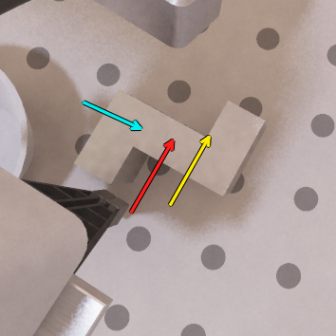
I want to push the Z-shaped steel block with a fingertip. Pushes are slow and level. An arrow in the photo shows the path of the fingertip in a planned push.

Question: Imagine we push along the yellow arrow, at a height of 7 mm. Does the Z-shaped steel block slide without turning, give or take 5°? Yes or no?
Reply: No

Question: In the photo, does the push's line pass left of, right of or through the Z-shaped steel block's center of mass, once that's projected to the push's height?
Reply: Right of it

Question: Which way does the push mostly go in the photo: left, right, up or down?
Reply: up

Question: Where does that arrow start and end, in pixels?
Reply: From (170, 204) to (208, 137)
